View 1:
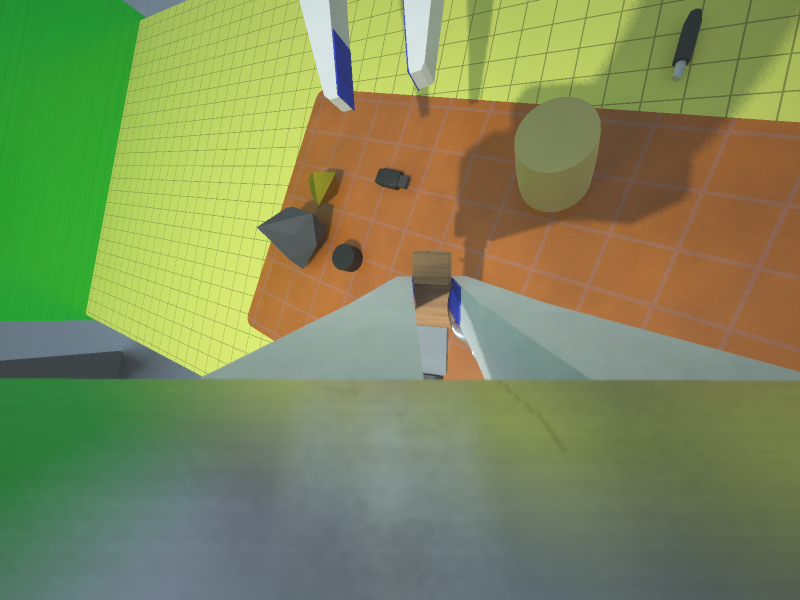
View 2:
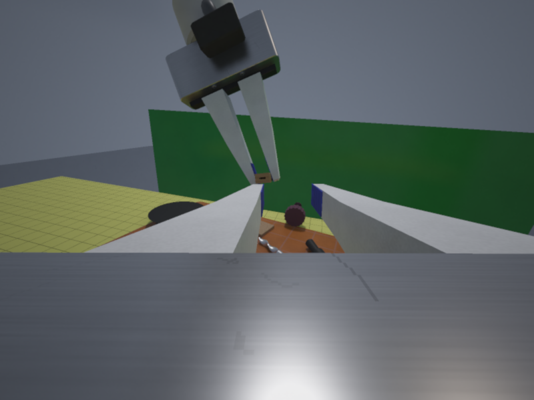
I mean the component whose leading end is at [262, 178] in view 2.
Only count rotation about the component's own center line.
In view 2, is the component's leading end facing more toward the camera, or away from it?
Toward

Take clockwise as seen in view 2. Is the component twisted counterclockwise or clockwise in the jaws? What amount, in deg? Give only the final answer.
Clockwise, 15 degrees

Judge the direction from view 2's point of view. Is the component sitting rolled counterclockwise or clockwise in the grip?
Clockwise

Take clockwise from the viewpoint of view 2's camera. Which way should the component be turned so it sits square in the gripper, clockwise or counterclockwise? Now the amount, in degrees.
Counterclockwise, 15 degrees

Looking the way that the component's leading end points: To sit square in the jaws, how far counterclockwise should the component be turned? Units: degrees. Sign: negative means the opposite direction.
-15
